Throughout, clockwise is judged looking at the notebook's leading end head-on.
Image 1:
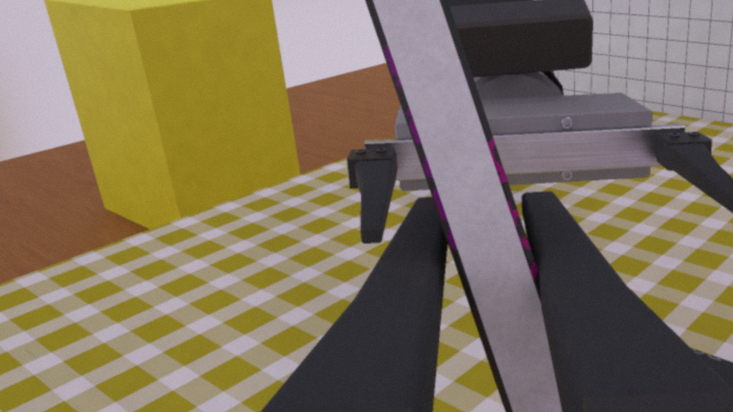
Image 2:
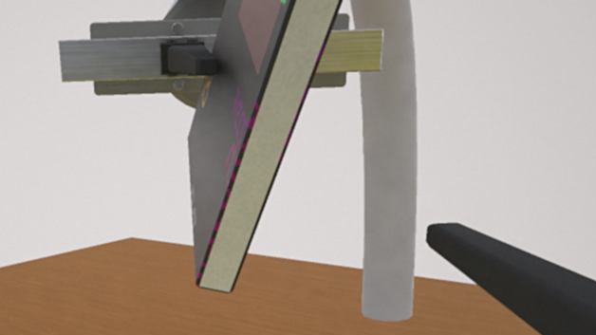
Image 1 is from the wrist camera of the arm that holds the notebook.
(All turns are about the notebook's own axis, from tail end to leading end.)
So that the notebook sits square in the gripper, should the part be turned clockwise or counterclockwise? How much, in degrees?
Counterclockwise, 16°
